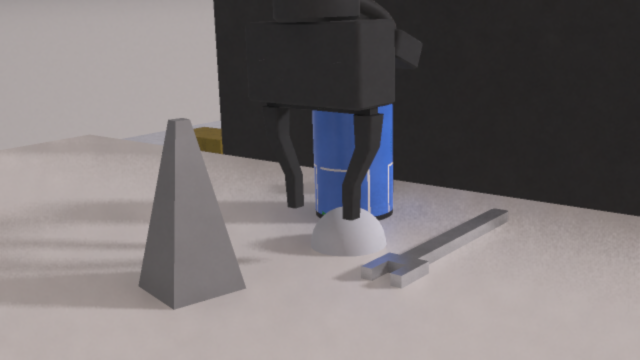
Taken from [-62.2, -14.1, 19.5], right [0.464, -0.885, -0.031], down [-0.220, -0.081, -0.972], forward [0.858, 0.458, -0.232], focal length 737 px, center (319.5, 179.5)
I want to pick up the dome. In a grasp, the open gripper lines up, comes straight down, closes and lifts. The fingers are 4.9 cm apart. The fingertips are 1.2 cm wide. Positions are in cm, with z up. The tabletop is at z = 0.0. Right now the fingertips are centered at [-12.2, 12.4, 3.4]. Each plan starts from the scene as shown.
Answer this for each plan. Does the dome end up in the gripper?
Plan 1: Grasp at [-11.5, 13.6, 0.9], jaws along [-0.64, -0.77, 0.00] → No.
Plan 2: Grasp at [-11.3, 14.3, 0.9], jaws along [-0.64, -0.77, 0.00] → No.
